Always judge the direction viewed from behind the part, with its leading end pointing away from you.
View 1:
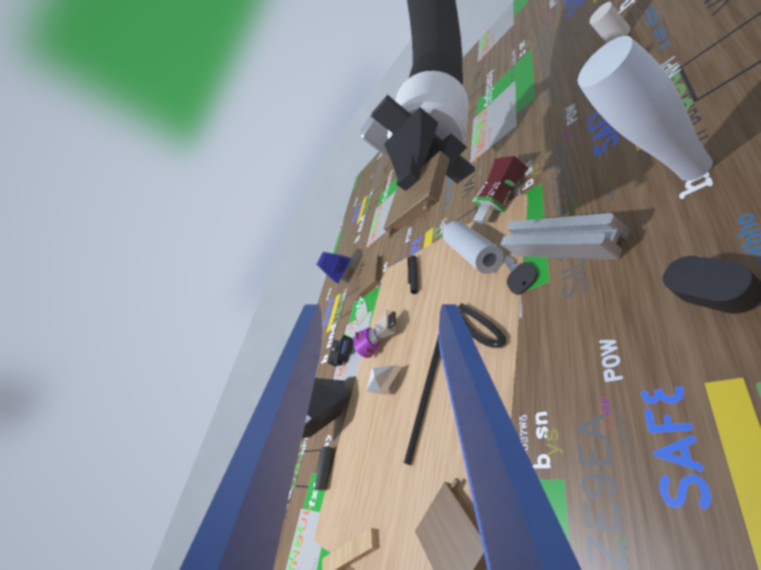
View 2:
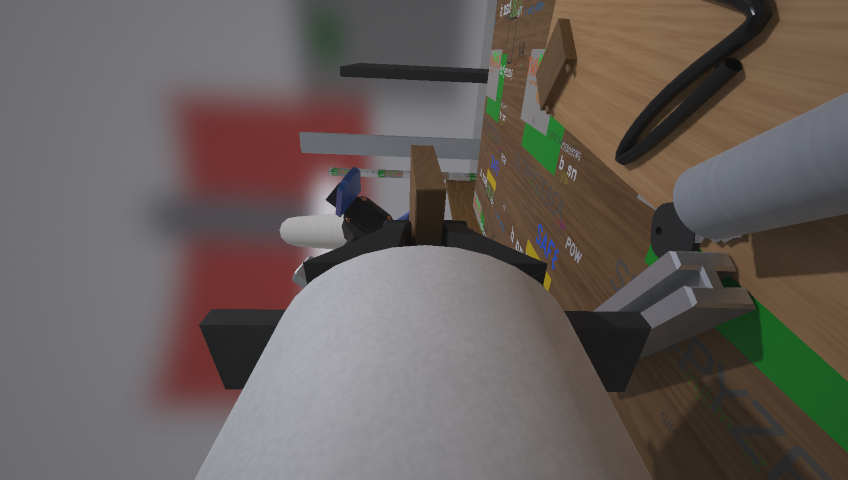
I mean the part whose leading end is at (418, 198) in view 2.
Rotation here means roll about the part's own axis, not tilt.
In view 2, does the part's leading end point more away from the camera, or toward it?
away

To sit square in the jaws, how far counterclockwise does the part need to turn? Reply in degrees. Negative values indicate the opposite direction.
2

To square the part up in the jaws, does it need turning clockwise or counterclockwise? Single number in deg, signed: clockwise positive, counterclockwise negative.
-2
